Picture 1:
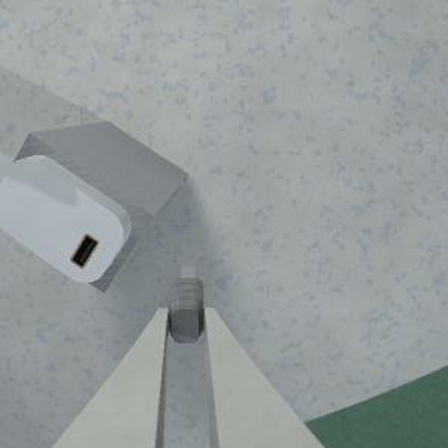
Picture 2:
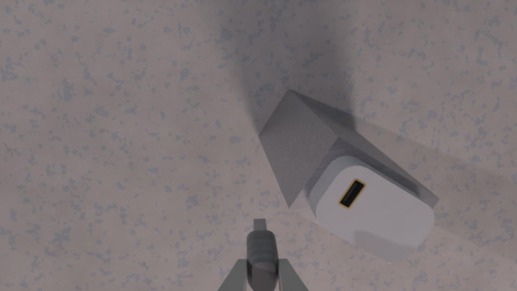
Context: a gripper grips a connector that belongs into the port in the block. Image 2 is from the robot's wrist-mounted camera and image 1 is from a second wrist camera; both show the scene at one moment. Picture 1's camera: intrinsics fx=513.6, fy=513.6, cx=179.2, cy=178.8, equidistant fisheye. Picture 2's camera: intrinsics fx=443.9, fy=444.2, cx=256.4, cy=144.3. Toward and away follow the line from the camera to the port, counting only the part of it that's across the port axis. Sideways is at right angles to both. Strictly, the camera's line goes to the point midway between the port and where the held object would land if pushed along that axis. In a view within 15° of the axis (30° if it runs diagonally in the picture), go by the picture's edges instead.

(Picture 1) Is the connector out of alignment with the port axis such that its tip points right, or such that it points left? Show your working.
Tip at (189, 283)
30 mm back along its center line: (185, 326)
If it were straight, that would be at (176, 321)
The difference has a component of 9.0 px right
At about 3.72 px/mm, that's 9.0 / 3.72 = 2.4 mm
Its tail end leans asin(2.4 / 30) = 5° that way, so its tip points left
Answer: Left
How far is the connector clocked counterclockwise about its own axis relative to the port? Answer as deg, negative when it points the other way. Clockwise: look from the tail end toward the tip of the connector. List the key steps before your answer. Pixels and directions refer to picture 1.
Across its tip, its midline runs from (182, 283) to (196, 283)
Matched to the port, that would run from (183, 280) to (194, 287)
So it's rolled about 33° counterclockwise
Answer: 33
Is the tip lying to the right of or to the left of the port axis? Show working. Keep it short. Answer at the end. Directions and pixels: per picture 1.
Tip at (189, 283), port at (84, 251)
Gap along the axis ≈ 30.6 mm
Pushed straight in, it lands at (198, 256)
Its miss has a component of 114.4 px right
Scale that way ≈ 2.54 px/mm
Offset = 114.4 / 2.54 = 45.0 mm
Answer: Right
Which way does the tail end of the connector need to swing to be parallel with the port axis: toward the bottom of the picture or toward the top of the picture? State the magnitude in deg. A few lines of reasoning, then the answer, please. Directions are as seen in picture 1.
Tip at (189, 283)
30 mm back along its center line: (185, 326)
If it were straight, that would be at (176, 321)
The difference has a component of 4.7 px toward the bottom of the picture
At about 3.36 px/mm, that's 4.7 / 3.36 = 1.4 mm
Its tail end leans asin(1.4 / 30) = 3° that way, so its tip points toward the top of the picture
Answer: Up, 3°
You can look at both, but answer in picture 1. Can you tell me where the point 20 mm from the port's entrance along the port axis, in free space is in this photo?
(67, 266)
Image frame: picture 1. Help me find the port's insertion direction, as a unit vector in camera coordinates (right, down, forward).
[0.13, -0.15, 0.98]
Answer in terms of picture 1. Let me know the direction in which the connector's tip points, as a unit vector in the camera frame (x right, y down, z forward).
[0.05, -0.19, 0.98]
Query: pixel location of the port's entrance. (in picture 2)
(352, 193)
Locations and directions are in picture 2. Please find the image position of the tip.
(259, 233)
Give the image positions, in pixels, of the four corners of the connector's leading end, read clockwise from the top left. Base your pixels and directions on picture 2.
(253, 218), (265, 218), (265, 248), (253, 248)
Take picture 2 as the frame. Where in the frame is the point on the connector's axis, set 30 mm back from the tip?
(263, 278)
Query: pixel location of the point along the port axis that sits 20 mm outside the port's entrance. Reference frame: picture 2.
(367, 213)
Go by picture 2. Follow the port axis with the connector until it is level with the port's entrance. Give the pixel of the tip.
(250, 199)
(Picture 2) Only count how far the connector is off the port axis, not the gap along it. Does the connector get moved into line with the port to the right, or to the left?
right
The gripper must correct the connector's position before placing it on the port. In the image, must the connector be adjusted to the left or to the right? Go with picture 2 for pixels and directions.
To the right
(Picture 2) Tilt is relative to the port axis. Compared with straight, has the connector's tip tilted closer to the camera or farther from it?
Farther from the camera.
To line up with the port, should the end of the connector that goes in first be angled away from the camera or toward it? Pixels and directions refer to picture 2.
toward
